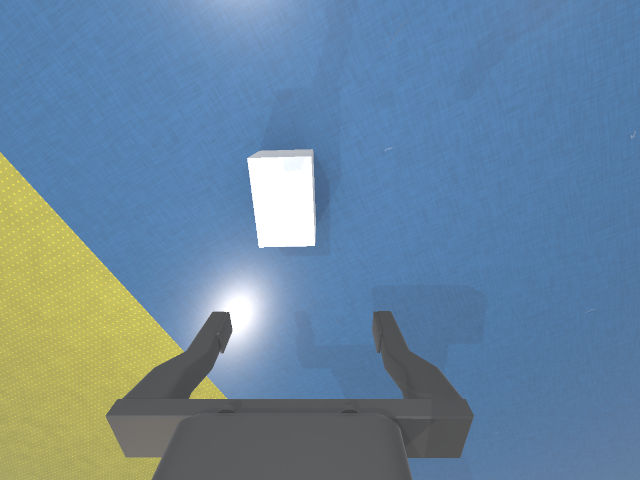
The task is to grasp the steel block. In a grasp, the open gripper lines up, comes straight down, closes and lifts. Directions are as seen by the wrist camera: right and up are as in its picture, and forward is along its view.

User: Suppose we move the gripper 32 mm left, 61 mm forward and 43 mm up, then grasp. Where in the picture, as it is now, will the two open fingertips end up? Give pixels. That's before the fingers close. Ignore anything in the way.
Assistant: (212, 232) and (308, 231)

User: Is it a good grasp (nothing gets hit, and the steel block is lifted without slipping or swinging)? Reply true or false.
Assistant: false

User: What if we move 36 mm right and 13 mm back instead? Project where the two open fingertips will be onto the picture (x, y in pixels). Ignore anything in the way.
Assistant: (308, 330) and (465, 329)

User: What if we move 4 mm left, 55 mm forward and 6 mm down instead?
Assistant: (251, 305) and (349, 305)
